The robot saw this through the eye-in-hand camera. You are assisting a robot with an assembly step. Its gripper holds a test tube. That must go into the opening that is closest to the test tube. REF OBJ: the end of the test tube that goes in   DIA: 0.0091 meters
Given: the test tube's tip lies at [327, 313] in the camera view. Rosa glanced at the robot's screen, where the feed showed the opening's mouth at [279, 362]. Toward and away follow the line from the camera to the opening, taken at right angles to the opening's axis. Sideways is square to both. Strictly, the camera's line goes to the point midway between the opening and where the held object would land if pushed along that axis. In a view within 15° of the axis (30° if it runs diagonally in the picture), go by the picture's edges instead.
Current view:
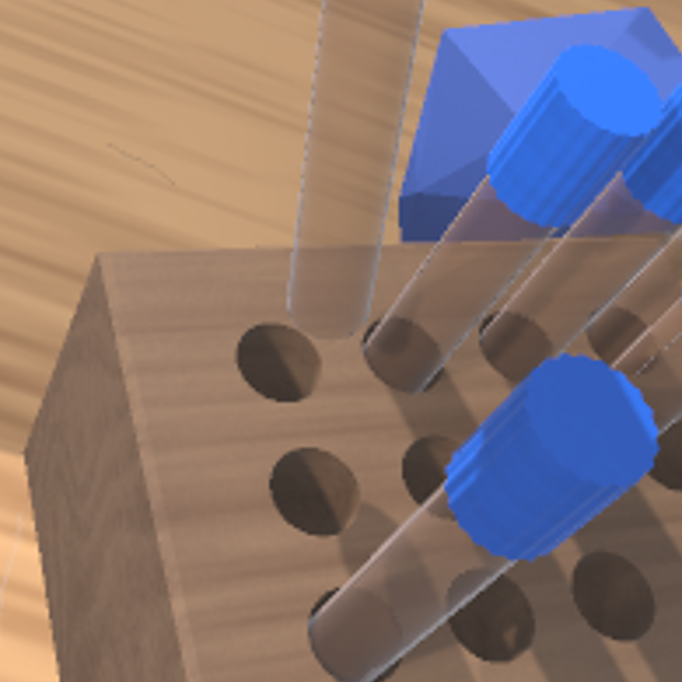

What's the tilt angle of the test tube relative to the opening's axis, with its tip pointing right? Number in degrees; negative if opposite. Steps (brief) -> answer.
Tip at [327, 313]
30 mm back along its center line: [360, 88]
If it were straight, that would be at [438, 144]
The difference has a component of 96.6 px left
At about 10.63 px/mm, that's 96.6 / 10.63 = 9.1 mm
Its rear end leans asin(9.1 / 30) = 18° that way, so its tip points right
So: 18
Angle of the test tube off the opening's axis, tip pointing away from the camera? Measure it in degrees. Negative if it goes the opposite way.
-5
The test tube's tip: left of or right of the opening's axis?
right
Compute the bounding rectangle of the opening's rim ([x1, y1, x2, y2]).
[236, 323, 322, 402]
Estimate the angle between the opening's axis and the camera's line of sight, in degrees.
36 degrees
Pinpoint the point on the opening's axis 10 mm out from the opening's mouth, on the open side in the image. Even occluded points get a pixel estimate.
[307, 318]
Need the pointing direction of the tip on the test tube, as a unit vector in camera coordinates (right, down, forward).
[-0.07, 0.74, 0.67]
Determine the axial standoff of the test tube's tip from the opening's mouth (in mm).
13.0 mm
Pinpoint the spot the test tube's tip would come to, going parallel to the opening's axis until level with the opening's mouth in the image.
[289, 371]
